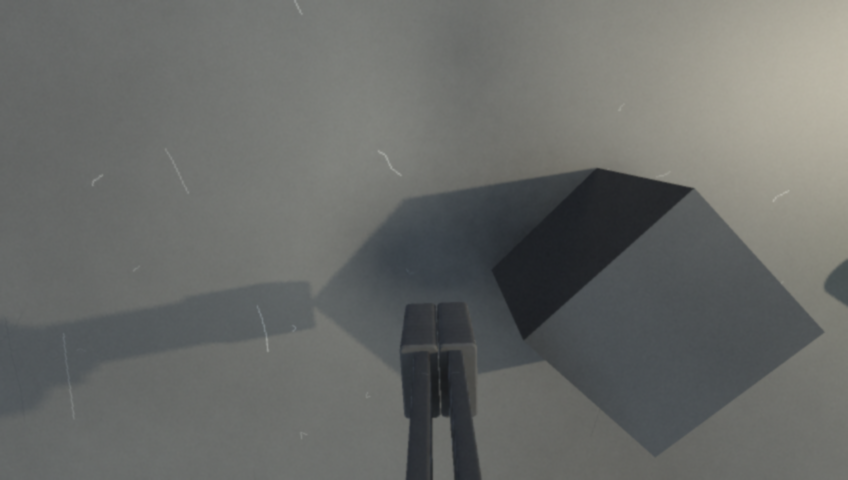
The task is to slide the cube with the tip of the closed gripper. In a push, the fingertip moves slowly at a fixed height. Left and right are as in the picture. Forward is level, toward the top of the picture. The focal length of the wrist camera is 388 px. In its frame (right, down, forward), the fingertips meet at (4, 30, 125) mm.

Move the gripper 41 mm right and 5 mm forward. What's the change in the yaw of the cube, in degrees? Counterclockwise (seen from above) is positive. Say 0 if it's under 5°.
0

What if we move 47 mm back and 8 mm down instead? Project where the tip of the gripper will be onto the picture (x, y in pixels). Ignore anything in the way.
(435, 435)
